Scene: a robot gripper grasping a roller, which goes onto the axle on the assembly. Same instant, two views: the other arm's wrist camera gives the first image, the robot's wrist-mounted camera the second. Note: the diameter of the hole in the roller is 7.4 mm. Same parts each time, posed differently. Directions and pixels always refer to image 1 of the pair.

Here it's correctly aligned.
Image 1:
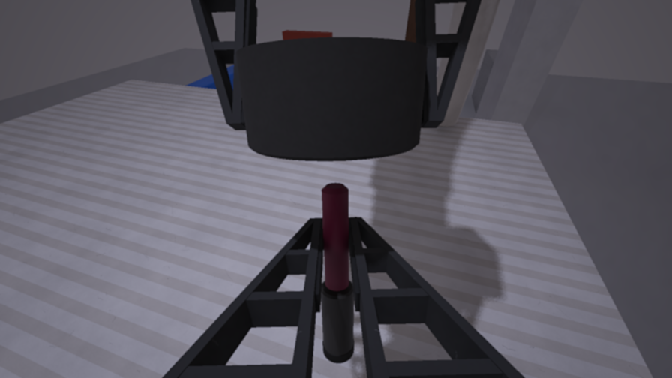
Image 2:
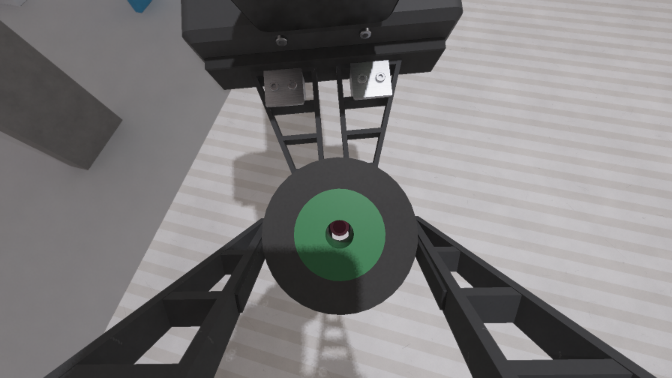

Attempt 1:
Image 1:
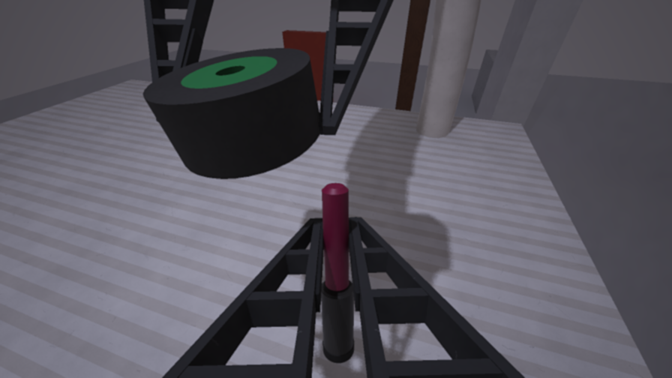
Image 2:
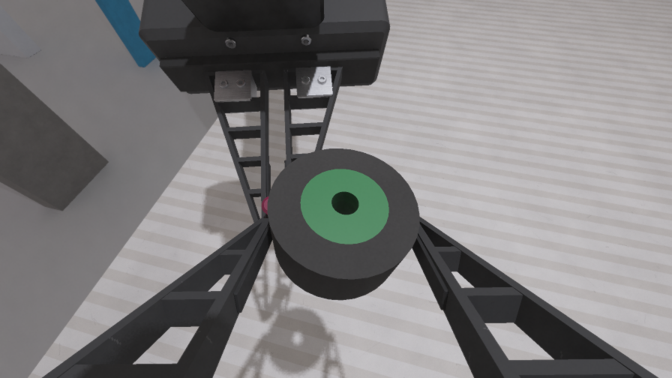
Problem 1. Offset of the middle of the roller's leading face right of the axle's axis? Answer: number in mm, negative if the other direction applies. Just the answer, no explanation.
-21.1

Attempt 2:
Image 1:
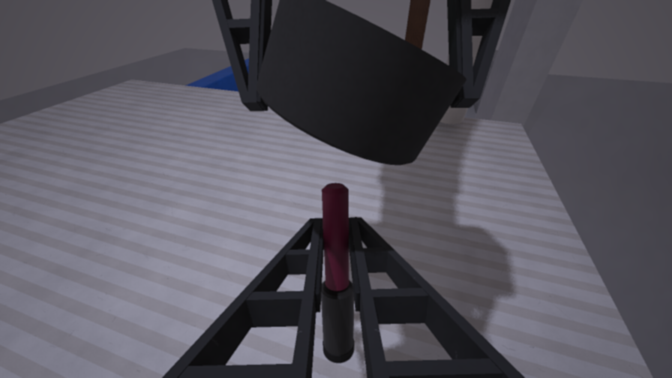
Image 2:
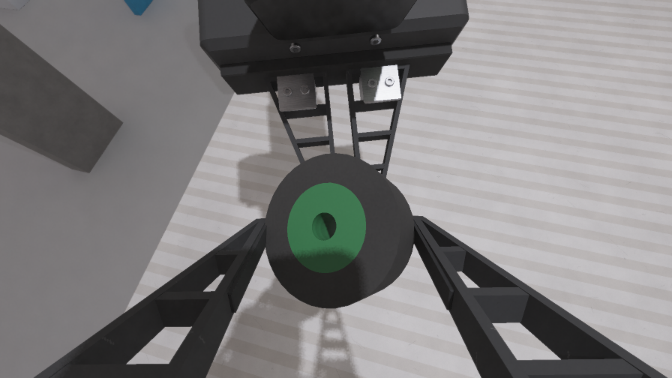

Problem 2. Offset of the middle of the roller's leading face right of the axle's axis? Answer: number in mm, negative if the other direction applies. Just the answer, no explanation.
1.5
